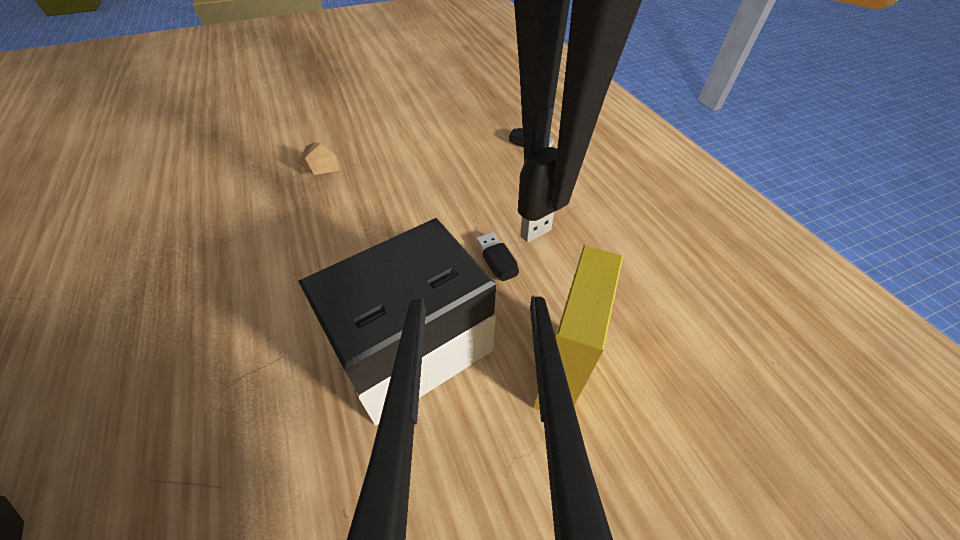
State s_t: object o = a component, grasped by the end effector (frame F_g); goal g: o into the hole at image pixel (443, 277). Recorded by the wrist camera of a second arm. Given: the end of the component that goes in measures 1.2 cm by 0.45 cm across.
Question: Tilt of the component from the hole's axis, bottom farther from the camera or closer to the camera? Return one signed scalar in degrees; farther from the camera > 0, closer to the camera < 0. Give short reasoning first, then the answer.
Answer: If it were straight, the component would be seen about 45° from end-on
It's seen about 47° from end-on
Its top leans 47 - 45 = 2° farther from the camera, so its bottom points closer to the camera
Answer: -2
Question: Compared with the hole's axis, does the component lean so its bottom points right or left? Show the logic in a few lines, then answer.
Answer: Bottom at (535, 233)
30 mm back along its center line: (543, 166)
If it were straight, that would be at (546, 168)
The difference has a component of 3.1 px left
At about 3.09 px/mm, that's 3.1 / 3.09 = 1.0 mm
Its top leans asin(1.0 / 30) = 2° that way, so its bottom points right
Answer: Right
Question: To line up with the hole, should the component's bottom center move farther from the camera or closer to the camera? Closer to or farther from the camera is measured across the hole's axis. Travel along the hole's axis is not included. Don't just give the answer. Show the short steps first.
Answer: Bottom at (535, 233), hole at (443, 277)
Gap along the axis ≈ 18.2 mm
Pushed straight in, it lands at (530, 263)
Its miss has a component of 17.3 px farther from the camera
Scale that way ≈ 1.9 px/mm
Offset = 17.3 / 1.9 = 9.1 mm
Answer: Closer
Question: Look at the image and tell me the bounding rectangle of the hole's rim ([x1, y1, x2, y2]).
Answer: [426, 267, 459, 288]
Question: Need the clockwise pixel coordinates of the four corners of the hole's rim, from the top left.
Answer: (426, 280), (452, 267), (459, 274), (433, 288)
